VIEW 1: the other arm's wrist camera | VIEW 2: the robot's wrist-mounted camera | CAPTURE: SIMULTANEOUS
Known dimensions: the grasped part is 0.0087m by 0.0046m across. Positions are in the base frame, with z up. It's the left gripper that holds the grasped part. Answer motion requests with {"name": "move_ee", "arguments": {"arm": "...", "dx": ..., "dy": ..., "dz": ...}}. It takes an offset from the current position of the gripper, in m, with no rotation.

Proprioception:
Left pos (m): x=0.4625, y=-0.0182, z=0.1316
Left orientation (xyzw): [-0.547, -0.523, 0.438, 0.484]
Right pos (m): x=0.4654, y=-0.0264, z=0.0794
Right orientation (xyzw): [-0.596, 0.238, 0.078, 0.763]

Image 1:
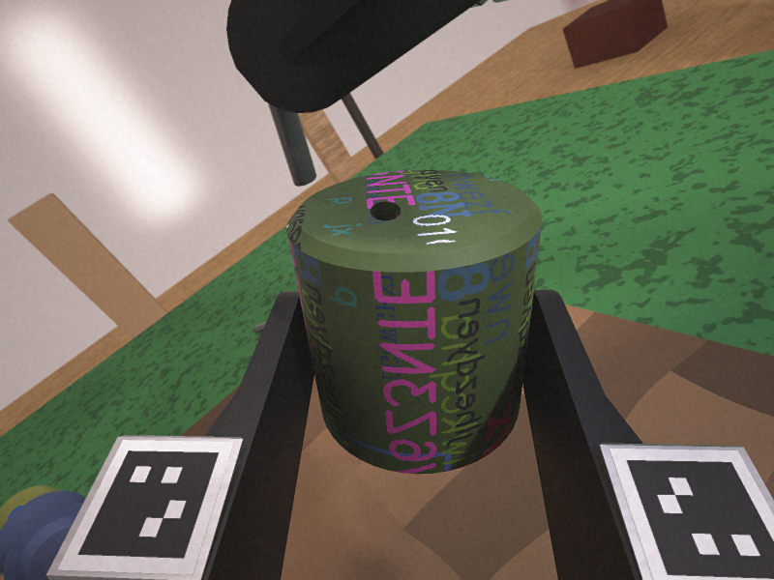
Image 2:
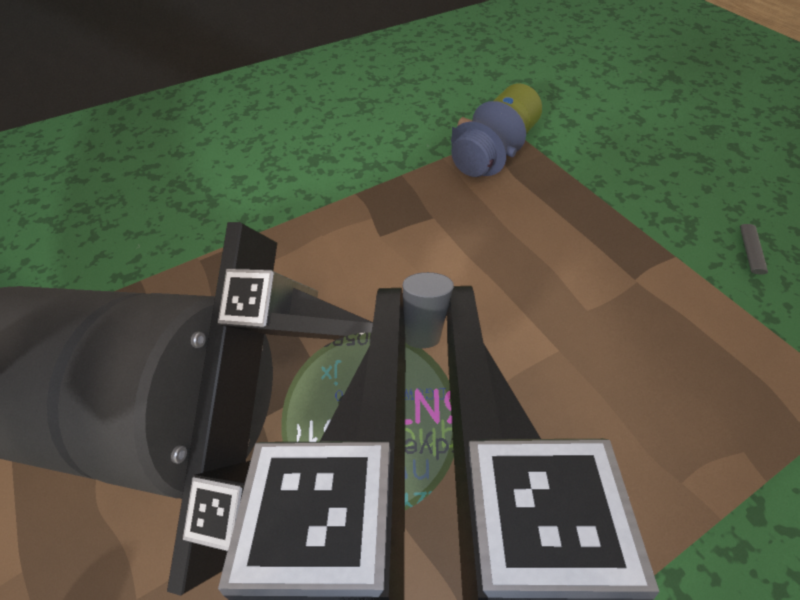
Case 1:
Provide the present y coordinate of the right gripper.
-0.0264 m
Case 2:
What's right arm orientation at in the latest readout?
[-0.596, 0.238, 0.078, 0.763]
